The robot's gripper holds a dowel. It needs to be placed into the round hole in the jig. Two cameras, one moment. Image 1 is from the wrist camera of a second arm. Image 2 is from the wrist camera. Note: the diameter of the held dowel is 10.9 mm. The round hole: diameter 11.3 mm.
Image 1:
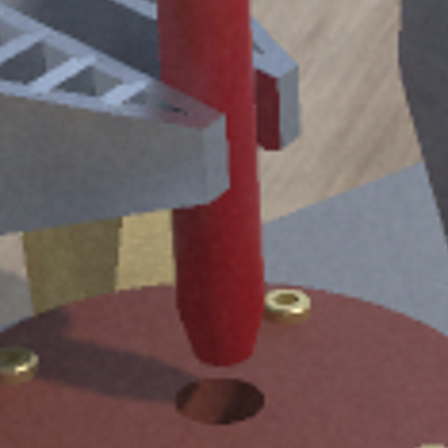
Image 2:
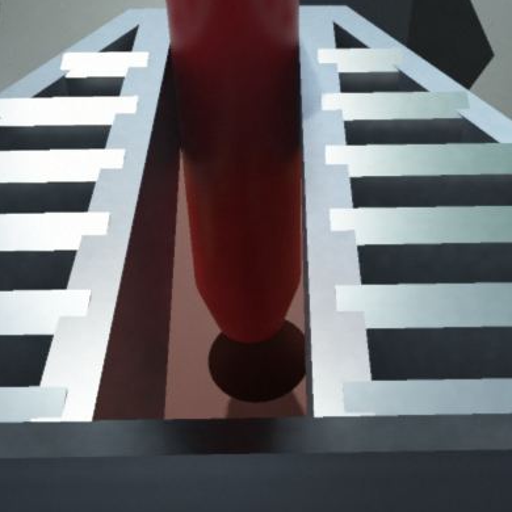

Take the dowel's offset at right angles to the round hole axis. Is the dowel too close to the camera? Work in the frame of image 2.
No.
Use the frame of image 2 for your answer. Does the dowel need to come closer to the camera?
Yes.
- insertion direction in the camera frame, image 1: [0.04, 0.95, 0.31]
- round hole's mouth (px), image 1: x=219, y=400
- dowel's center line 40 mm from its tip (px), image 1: x=206, y=51
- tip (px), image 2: x=250, y=313
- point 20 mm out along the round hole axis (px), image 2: x=241, y=236
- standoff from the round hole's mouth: 7 mm
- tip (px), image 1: x=223, y=350
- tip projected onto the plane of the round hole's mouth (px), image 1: x=225, y=400
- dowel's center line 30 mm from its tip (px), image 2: x=238, y=101
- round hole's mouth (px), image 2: x=259, y=357
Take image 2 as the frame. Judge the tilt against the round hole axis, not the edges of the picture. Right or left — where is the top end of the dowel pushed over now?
It is pushed over to the right.
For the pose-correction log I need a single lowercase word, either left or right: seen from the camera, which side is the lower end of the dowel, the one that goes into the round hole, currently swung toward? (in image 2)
left
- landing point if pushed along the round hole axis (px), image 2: x=256, y=352
